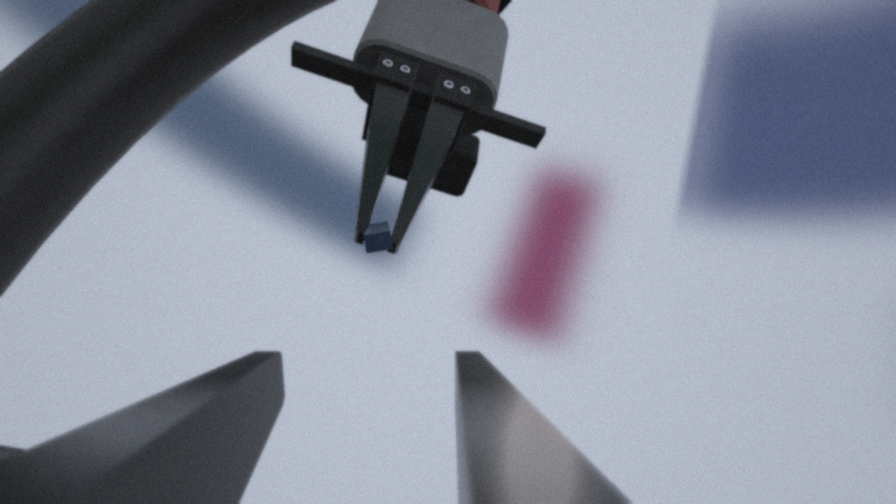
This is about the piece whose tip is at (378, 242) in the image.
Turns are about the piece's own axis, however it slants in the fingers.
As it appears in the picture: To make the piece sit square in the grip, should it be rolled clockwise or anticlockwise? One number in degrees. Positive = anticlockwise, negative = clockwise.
-26
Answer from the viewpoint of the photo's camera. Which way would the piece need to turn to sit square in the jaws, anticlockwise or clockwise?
clockwise
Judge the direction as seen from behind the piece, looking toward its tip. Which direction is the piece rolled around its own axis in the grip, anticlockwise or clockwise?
clockwise
